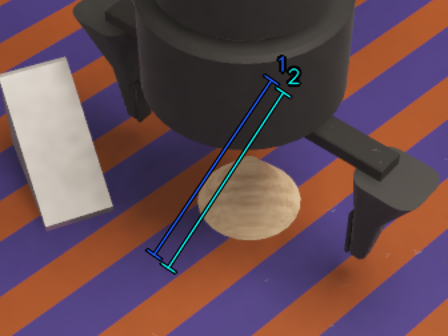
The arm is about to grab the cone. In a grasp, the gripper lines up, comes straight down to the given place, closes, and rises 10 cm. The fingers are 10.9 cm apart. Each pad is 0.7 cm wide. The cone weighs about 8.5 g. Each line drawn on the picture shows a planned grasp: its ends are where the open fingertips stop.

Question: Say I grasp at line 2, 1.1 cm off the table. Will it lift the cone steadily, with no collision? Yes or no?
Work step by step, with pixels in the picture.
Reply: Open fingertips: [168, 267] and [283, 92]
Way in: clear.
The fingers overlap it by 1.0 cm from their tips.
They meet a corner or a slope.
That's too steep for friction to hold.
Answer: No
